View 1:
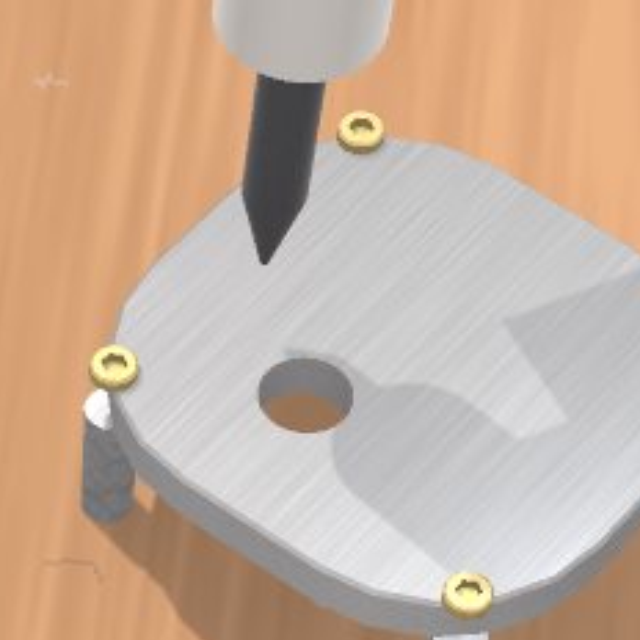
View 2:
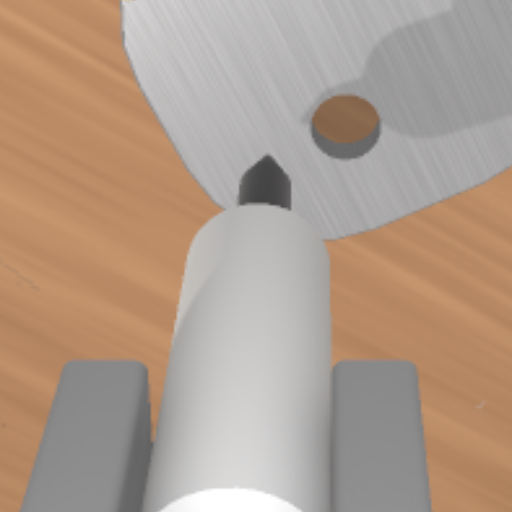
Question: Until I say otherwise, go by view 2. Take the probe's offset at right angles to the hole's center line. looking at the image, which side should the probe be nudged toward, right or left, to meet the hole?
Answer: right
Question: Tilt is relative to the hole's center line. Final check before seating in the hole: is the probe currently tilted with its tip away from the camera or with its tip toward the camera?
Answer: It is tilted with its tip 2° away from the camera.
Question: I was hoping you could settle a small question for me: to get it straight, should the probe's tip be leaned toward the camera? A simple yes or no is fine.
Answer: Yes
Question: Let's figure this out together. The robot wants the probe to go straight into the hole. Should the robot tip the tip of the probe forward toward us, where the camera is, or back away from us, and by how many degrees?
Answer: Forward toward us, 2 degrees.
